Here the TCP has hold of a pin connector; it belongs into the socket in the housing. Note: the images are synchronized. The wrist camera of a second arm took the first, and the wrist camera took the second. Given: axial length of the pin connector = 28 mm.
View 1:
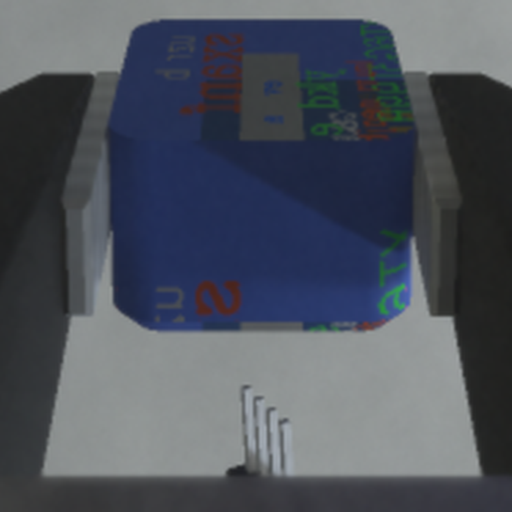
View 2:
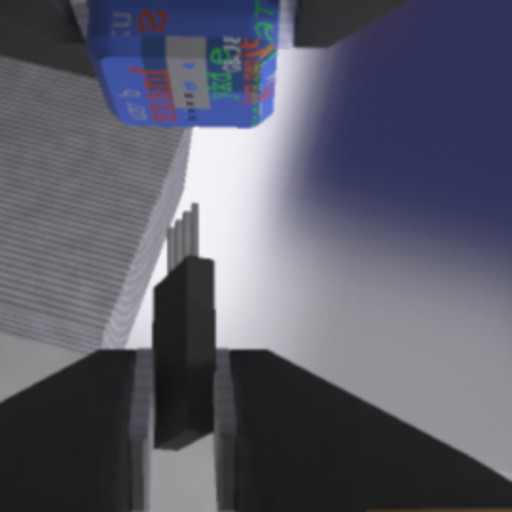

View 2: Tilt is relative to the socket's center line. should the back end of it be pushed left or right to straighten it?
left
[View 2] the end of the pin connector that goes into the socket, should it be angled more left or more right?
right
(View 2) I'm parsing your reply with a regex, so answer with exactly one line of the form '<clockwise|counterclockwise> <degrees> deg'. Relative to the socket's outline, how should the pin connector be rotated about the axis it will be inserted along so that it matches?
counterclockwise 26 deg
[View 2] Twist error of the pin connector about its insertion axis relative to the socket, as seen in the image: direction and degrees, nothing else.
clockwise 26°
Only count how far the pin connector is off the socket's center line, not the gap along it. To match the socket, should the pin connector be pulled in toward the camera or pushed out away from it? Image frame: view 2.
Pushed out
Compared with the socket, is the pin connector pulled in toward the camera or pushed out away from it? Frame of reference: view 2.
Pulled in
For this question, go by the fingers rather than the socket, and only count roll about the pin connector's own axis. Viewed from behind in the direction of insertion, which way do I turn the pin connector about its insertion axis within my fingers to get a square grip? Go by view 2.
Anticlockwise
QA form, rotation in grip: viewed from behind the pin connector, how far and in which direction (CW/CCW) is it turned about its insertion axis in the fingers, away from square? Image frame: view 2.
22° CW
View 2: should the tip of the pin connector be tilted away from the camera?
no
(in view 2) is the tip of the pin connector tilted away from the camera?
yes
